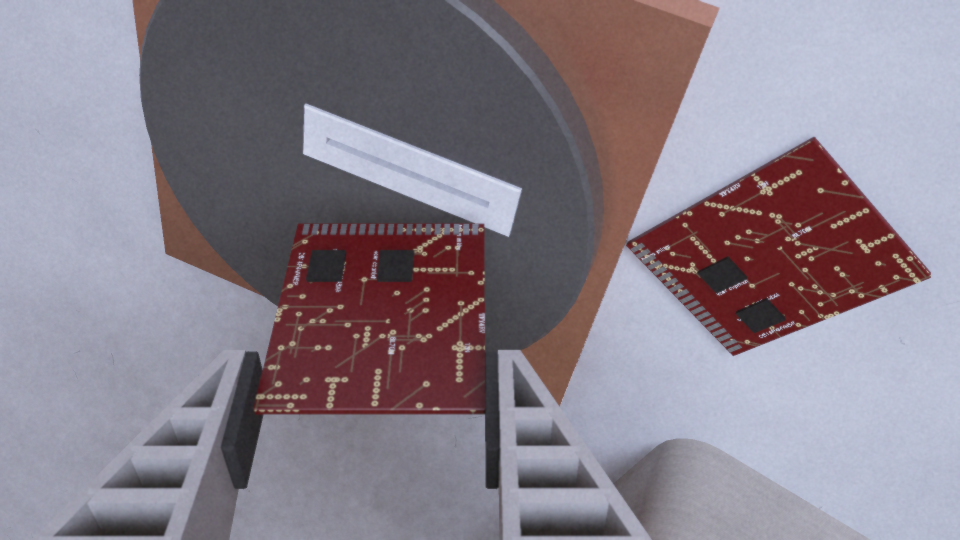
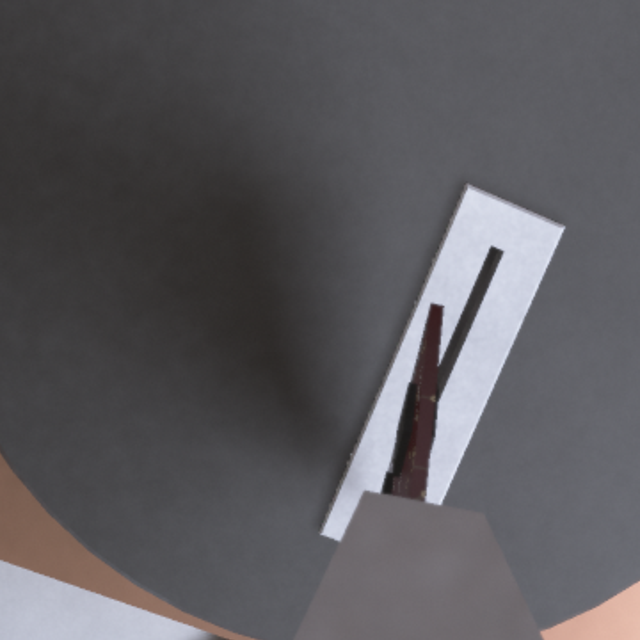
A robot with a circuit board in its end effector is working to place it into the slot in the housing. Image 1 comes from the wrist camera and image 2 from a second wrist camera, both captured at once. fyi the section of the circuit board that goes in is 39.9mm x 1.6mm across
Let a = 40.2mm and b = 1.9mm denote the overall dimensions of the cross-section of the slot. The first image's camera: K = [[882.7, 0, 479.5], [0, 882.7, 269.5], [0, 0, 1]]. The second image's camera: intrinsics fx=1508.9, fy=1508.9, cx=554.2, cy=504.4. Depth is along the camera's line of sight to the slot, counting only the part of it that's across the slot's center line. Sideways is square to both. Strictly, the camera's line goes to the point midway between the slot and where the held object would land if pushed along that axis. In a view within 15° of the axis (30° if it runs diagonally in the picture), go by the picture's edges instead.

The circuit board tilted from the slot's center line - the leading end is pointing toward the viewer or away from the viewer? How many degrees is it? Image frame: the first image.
12° away
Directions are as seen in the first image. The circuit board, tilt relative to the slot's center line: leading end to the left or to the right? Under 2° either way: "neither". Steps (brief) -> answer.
Leading end at (391,225)
50 mm back along its center line: (370,409)
If it were straight, that would be at (266,394)
The difference has a component of 89.7 px to the right
At about 5.73 px/mm, that's 89.7 / 5.73 = 15.7 mm
Its tail end leans asin(15.7 / 50) = 18° that way, so its leading end points to the left
Answer: Left
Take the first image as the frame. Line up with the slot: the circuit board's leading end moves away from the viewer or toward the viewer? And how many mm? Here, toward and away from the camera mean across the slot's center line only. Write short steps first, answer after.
The first image: leading end at (391,225), slot at (406,172)
The second image: leading end at (404,430), slot at (438,385)
Let g be the gap along the axis, d the offset away from the first image's camera, and s the offset to the right in the first image
s ≈ 4.4 mm
In the first image it looks 11.0 mm out along the axis: 0.7 g + 0.72 d - 0.01 s = 11.0
In the second image it looks 5.4 mm out along the axis: 0.29 g - 0.71 d + 0.65 s = 5.4
Solving: g = 13.7 mm, d = 2.0 mm
Answer: 2.0 mm toward
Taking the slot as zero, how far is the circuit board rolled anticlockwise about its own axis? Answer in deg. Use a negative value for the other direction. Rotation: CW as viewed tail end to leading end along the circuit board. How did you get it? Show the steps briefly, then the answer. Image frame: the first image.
Across its leading end, its midline runs from (299,225) to (483,225)
Matched to the slot, that would run from (298,212) to (482,238)
So it's rolled about 10° anticlockwise
Answer: 10
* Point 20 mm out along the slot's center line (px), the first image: (365,225)
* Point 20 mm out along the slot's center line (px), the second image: (441,432)
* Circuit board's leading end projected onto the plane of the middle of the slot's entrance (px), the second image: (404,397)
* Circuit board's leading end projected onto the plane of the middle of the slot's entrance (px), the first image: (418,189)
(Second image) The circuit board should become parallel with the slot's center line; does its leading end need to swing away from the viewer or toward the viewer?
Away
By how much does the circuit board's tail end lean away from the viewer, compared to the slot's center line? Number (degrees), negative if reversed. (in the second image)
21
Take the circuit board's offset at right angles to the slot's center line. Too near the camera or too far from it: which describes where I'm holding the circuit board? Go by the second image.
Too far from it.
